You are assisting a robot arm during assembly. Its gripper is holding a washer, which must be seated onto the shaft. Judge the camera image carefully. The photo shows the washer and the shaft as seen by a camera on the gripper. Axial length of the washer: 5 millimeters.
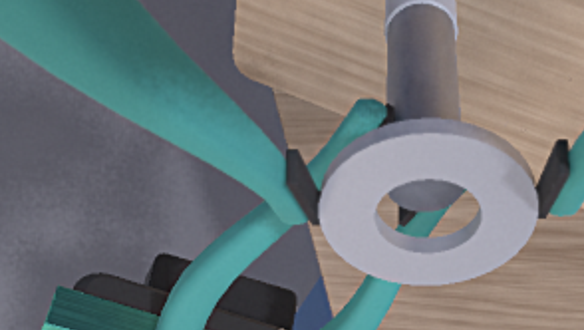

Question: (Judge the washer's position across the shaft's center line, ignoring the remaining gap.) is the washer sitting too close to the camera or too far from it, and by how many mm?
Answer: too close to the camera, 1 mm
